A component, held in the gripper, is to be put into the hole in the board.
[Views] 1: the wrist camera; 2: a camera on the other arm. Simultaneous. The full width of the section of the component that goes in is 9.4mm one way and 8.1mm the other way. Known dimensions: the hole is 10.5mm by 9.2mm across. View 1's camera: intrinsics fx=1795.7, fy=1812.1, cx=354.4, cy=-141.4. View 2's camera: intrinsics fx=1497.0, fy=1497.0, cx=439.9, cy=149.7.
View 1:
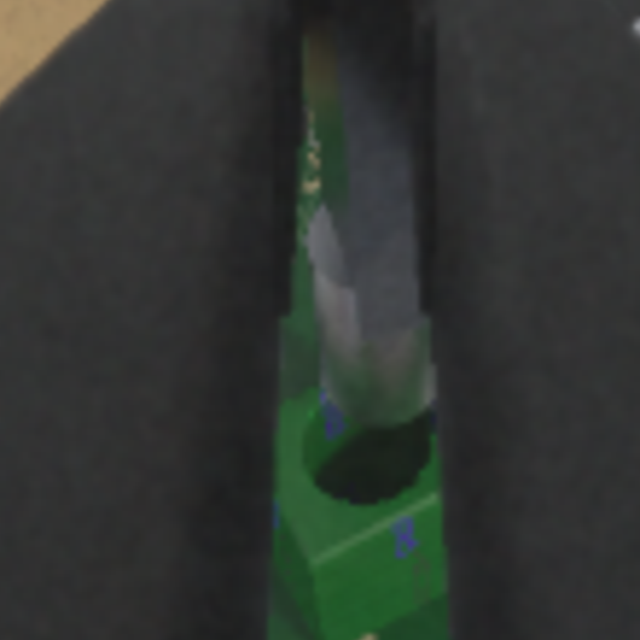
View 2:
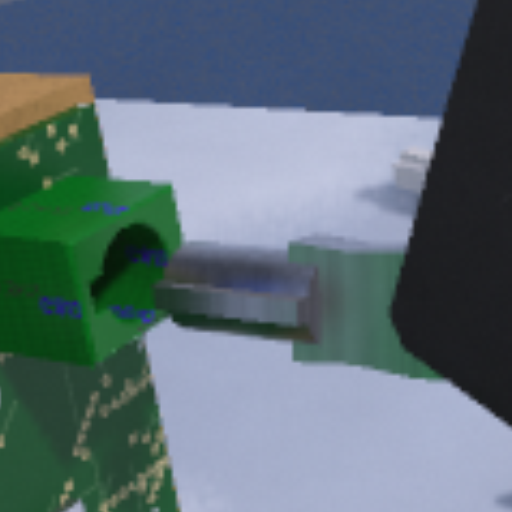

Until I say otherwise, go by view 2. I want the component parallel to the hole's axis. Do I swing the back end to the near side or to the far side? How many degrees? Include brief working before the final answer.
Tip at (189,284)
10 mm back along its center line: (278,294)
If it were straight, that would be at (279,295)
The difference has a component of 0.4 px to the near side
At about 6.76 px/mm, that's 0.4 / 6.76 = 0.1 mm
Its back end leans asin(0.1 / 10) = 1° that way, so its tip points to the far side
=> far side, 1°

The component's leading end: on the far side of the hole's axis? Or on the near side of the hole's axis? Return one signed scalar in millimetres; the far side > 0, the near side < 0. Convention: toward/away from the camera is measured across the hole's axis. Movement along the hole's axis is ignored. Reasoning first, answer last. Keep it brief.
View 2: tip at (189,284), hole at (136,273)
View 1: tip at (381,376), hole at (365,442)
Let g be the gap along the axis, d the offset away from view 2's camera, and s the offset downward in view 2
s ≈ 0.4 mm
In view 2 it looks 4.8 mm out along the axis: 0.75 g + 0.66 d = 4.8
In view 1 it looks 1.6 mm across the axis (right is positive): -1.0 d + 0.1 s = 1.6
Solving: g = 7.8 mm, d = -1.6 mm
=> -1.6

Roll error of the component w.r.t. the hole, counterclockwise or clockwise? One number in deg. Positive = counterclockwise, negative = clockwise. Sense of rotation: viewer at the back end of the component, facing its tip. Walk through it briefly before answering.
Across its tip, its midline runs from (187,242) to (192,325)
Matched to the hole, that would run from (182,245) to (197,322)
So it's rolled about 12° clockwise
=> -12

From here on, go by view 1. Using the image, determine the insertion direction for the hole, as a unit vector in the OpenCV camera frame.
[0.06, 0.75, 0.66]

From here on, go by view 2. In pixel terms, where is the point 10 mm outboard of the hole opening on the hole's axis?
(220,283)

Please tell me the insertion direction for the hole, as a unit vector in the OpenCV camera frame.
[-0.86, -0.05, 0.51]

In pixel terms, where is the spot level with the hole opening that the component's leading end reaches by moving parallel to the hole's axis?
(125,276)

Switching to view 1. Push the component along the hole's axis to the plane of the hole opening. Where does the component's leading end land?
(386,437)
